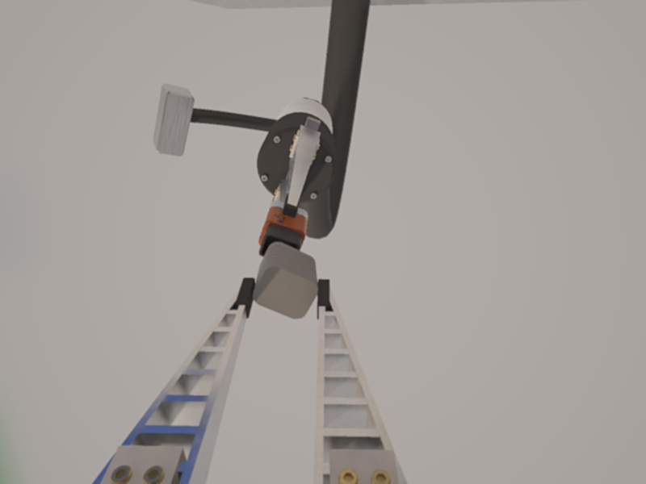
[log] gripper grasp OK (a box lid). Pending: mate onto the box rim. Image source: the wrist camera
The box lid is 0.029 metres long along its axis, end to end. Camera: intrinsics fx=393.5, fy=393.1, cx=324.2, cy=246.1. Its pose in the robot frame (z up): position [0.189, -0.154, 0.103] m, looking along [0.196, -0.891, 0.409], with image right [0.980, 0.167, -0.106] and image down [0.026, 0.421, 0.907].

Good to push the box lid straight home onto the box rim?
Not yet. Tilt the box lid's rear end 2° to the left and 9° away from the viewer, pivoting on its leading end. Roll it 7° anticlockwise, as seen from its rear end. Shift the box lid 5.5 mm to the left and 1.6 mm toward the viewer. Then push it straight on.
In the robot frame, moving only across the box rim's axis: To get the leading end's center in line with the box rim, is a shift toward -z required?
Yes
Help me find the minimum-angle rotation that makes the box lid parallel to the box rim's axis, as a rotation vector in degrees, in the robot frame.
[9, 1, 3]
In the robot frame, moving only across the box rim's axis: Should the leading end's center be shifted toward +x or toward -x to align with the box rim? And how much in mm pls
5.3 mm -x
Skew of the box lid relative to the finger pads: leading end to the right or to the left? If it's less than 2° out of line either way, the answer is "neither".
Left
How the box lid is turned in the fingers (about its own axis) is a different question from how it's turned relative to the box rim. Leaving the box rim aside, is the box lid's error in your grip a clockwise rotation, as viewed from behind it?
Yes
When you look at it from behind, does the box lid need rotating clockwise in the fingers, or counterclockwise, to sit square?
counterclockwise
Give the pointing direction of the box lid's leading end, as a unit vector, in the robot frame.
[0.11, -0.99, 0.05]
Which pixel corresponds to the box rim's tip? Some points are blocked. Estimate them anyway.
(279, 249)
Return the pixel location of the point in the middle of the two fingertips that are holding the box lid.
(286, 284)
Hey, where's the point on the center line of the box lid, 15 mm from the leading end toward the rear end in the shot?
(286, 279)
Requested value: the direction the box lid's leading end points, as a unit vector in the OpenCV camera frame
[-0.06, -0.37, 0.93]
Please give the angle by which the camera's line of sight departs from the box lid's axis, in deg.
25
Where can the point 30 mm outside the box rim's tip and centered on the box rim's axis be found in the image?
(272, 282)
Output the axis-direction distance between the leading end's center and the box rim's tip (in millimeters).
11.4
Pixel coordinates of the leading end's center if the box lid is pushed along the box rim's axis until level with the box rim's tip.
(289, 254)
